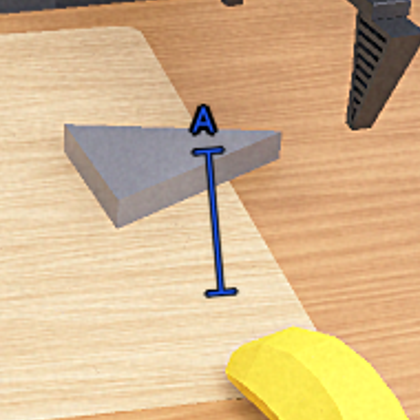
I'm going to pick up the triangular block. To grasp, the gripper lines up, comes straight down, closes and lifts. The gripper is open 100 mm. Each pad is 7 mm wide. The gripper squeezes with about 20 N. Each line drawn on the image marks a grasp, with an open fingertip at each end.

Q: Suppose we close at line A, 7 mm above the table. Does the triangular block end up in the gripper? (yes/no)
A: no
